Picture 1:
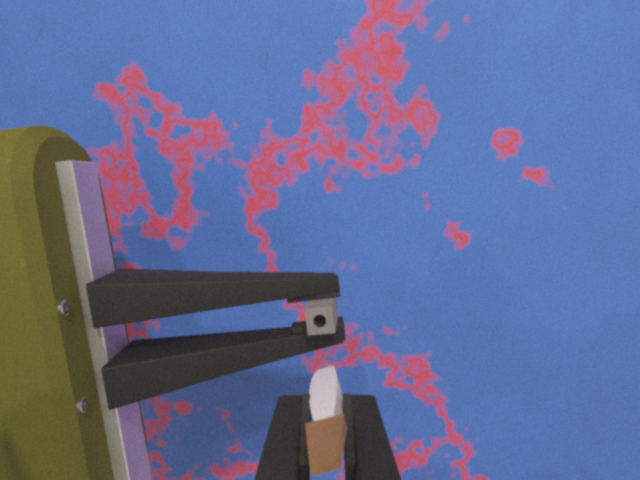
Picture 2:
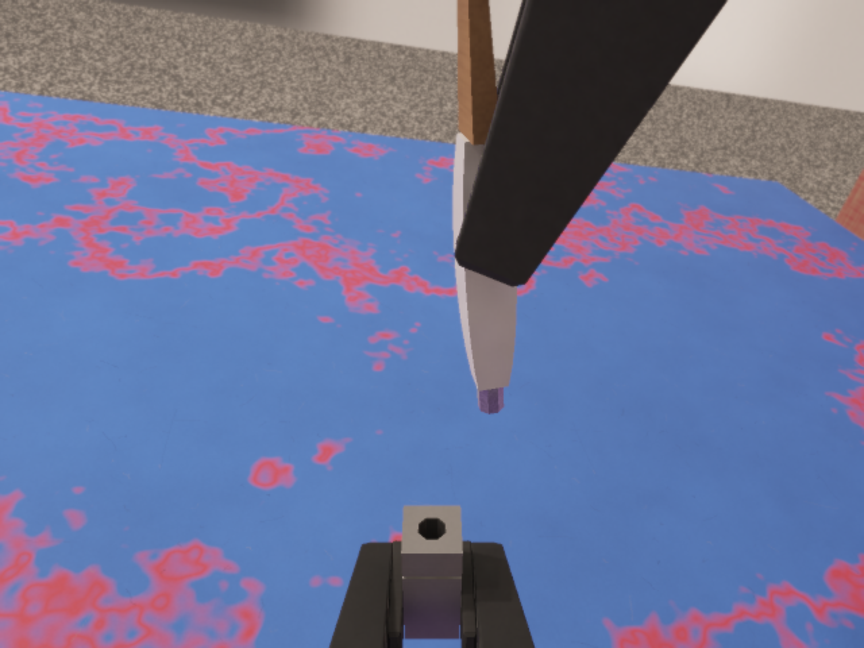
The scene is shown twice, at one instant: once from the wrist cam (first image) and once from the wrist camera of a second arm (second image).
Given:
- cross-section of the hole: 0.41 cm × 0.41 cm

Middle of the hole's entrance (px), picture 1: (319, 320)
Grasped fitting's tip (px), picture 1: (327, 369)
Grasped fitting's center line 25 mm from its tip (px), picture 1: (326, 400)
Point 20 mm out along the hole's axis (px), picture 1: (314, 340)
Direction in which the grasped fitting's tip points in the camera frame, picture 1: [0.02, -0.04, 1.00]
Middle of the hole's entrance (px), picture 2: (431, 528)
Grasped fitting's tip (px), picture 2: (490, 406)
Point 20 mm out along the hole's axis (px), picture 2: (431, 436)
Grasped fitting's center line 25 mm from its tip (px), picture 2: (483, 249)
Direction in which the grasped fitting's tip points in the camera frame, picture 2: [0.08, 0.87, 0.48]
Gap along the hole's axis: 22.8 mm
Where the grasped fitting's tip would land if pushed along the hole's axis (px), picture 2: (484, 512)
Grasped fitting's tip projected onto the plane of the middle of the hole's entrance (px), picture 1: (332, 344)
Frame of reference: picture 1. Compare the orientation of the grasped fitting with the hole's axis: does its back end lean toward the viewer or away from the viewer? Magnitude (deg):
6° toward
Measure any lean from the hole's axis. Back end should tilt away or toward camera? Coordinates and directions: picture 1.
away
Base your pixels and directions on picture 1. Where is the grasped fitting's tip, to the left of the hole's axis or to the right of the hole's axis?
Right
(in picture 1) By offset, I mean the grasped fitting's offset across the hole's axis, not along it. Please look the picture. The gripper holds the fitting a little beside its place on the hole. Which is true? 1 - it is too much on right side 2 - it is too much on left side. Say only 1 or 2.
1
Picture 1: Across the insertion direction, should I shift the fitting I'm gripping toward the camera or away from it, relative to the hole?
I should shift it toward the camera.
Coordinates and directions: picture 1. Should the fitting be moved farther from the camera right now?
No
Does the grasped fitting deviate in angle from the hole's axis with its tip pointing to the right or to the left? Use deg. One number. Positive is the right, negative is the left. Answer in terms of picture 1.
-2
